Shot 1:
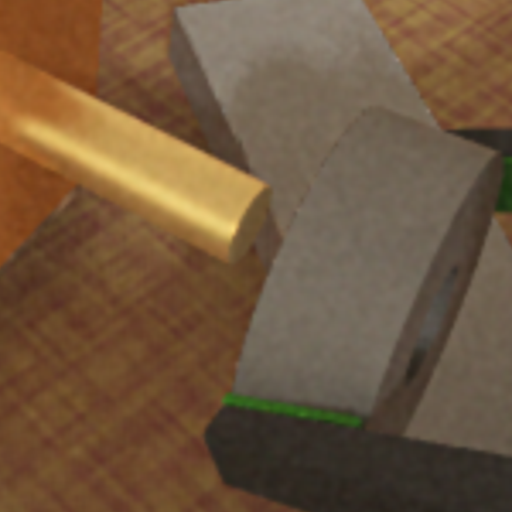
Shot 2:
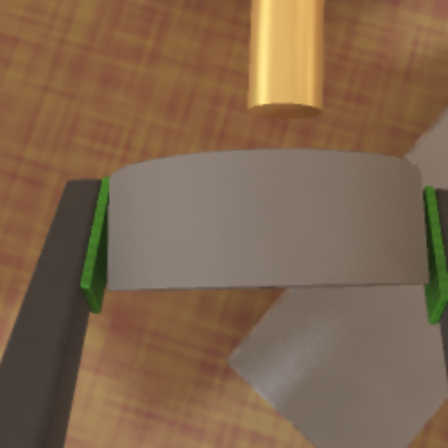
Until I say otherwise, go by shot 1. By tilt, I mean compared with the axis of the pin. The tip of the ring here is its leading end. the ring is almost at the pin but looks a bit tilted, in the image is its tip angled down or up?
its tip is angled down.

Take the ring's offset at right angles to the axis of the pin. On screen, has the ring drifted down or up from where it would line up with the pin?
Down

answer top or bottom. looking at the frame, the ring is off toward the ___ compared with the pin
bottom

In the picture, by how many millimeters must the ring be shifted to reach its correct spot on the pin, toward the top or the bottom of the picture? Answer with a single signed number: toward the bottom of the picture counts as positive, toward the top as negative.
-2 mm

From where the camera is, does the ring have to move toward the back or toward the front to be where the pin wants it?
back

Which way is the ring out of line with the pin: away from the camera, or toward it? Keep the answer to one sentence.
It is out of line toward the camera.

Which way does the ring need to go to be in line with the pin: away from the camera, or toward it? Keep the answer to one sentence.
It needs to go away from the camera.
